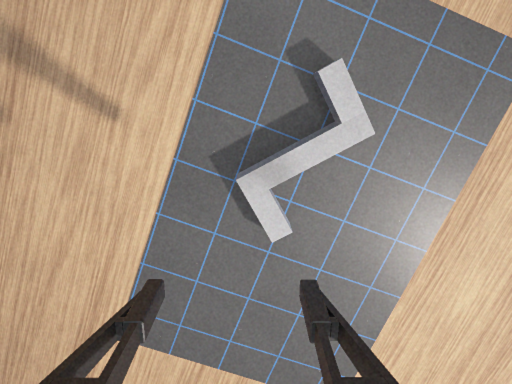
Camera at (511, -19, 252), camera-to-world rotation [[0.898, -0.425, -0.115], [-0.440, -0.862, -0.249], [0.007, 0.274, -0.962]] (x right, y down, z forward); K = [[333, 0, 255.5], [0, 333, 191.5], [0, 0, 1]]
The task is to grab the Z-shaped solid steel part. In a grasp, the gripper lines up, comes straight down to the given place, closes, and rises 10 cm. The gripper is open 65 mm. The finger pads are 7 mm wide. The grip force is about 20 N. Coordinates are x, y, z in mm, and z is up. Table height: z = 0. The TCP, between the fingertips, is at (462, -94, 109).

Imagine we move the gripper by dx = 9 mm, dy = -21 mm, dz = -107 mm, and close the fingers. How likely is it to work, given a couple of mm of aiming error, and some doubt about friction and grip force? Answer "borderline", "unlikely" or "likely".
unlikely
